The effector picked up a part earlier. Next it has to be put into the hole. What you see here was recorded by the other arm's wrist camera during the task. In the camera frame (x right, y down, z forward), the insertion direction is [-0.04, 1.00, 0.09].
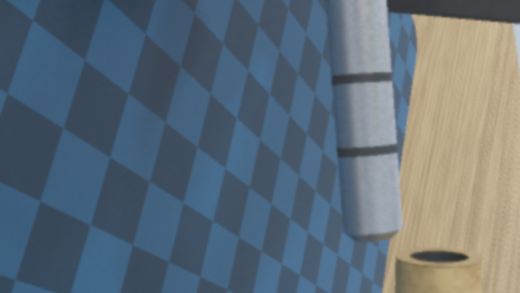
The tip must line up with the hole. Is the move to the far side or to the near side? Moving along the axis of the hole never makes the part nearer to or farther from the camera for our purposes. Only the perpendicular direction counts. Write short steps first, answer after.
Tip at [373, 238], hole at [439, 256]
Gap along the axis ≈ 2.5 mm
Pushed straight in, it lands at [373, 261]
Its miss has a component of 5.9 px to the near side
Scale that way ≈ 1.92 px/mm
Offset = 5.9 / 1.92 = 3.1 mm
Final answer: Far side
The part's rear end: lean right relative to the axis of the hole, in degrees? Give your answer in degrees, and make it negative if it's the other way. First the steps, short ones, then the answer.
Tip at [373, 238]
20 mm back along its center line: [359, 50]
If it were straight, that would be at [379, 50]
The difference has a component of 19.7 px left
At about 9.55 px/mm, that's 19.7 / 9.55 = 2.1 mm
Its rear end leans asin(2.1 / 20) = 6° that way, so its tip points right
Final answer: -6
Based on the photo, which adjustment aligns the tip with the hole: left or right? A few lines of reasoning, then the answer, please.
Tip at [373, 238], hole at [439, 256]
Gap along the axis ≈ 2.5 mm
Pushed straight in, it lands at [373, 261]
Its miss has a component of 66.2 px left
Scale that way ≈ 9.1 px/mm
Offset = 66.2 / 9.1 = 7.3 mm
Final answer: Right
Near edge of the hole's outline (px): [440, 263]
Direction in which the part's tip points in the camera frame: [0.06, 0.99, 0.08]
